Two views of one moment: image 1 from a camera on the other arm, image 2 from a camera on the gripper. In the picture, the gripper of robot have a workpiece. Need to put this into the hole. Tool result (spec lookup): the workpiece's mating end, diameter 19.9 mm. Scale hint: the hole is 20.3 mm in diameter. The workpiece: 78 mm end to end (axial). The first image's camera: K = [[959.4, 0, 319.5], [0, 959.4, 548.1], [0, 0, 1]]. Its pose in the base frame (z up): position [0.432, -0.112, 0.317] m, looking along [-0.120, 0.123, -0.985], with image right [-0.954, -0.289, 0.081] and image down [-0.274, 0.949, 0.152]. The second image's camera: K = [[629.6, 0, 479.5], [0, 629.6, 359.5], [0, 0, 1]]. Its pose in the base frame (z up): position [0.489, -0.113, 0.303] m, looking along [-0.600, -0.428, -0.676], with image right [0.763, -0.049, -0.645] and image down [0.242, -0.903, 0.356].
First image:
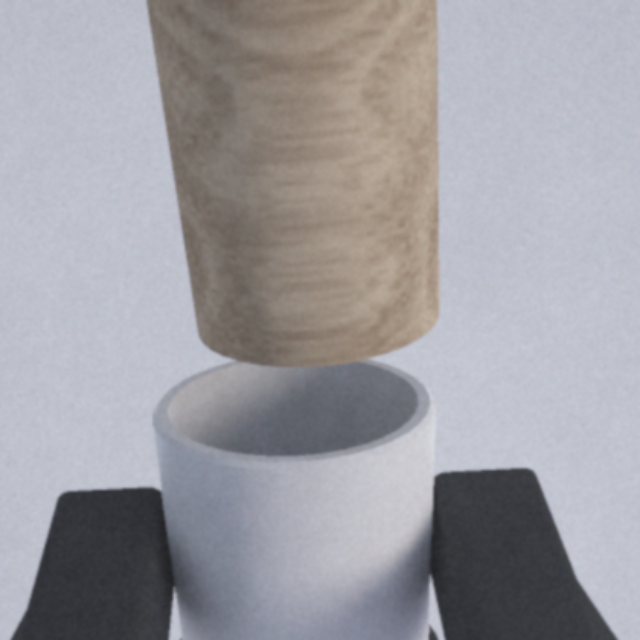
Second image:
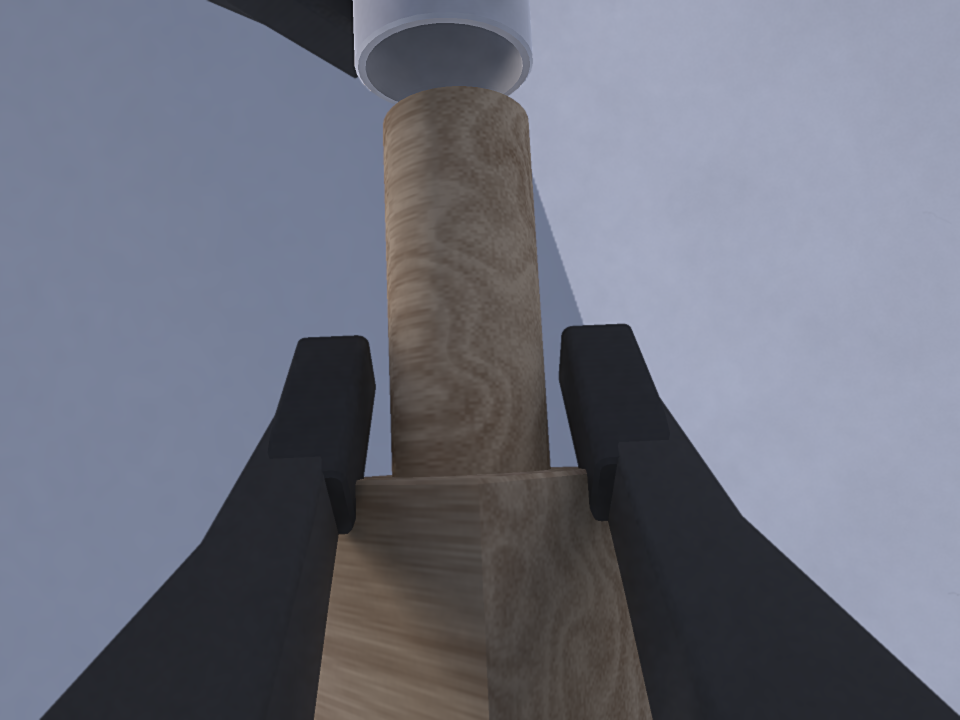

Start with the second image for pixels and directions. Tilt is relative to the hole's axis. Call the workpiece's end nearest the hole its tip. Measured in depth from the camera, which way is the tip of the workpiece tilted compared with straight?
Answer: Away from the camera
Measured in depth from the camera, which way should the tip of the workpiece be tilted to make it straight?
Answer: Toward the camera
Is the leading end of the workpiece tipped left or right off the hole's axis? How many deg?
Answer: 0 degrees
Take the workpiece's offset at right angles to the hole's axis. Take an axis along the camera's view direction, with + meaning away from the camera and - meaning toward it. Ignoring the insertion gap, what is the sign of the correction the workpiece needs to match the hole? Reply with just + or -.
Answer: -
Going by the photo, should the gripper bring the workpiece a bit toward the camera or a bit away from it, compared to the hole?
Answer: A bit toward the camera, 4.6 mm.
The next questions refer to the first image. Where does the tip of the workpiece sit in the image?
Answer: (317, 317)
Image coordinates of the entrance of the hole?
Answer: (293, 401)
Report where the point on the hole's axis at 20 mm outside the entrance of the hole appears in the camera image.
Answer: (279, 137)
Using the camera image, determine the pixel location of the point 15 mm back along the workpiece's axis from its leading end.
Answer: (302, 121)
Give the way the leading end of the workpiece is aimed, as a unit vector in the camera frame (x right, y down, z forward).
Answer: [0.08, 0.82, 0.56]
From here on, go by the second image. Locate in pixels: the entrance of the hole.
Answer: (444, 71)
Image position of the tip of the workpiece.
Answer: (456, 128)
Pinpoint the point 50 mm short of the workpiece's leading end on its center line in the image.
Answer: (472, 501)
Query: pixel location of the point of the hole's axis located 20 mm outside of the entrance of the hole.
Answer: (451, 221)
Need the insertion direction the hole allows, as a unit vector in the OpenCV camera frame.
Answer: [-0.05, -1.00, 0.09]
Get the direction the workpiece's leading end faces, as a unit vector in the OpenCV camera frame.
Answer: [-0.05, -0.99, 0.15]
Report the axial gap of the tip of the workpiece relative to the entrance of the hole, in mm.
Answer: 5.5 mm
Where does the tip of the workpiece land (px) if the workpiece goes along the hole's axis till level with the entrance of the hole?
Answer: (454, 89)
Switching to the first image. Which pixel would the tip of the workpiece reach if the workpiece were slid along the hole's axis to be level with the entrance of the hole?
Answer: (320, 380)
